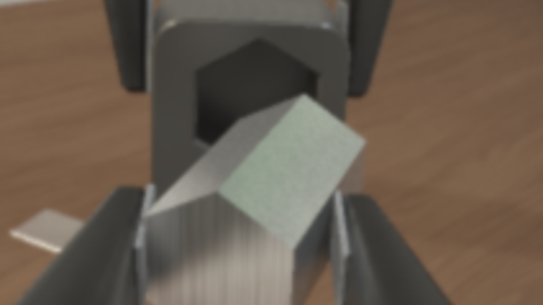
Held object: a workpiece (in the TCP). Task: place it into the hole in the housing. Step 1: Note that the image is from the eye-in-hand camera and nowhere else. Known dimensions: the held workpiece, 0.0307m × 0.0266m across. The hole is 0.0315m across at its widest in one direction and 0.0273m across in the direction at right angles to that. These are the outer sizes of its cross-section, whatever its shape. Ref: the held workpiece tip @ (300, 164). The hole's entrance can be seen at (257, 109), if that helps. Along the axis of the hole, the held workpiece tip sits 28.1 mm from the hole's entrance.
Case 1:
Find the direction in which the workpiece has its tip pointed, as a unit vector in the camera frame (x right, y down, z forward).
[0.30, -0.42, 0.85]
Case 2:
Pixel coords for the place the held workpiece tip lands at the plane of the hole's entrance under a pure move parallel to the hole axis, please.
(287, 116)
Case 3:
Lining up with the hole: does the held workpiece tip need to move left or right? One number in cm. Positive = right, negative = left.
-0.63
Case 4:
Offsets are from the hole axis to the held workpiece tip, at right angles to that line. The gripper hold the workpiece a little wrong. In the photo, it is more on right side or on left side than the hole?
Right side
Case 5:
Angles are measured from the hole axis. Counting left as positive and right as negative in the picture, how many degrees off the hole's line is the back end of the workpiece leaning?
23°
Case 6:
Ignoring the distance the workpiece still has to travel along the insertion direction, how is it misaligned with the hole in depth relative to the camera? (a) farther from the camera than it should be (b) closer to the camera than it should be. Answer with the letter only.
a
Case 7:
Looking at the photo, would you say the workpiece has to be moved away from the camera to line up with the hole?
No
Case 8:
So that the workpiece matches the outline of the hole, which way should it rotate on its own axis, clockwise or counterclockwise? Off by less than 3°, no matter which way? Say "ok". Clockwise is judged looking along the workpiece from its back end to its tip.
ok
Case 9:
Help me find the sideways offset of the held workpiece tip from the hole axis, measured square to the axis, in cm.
0.72 cm
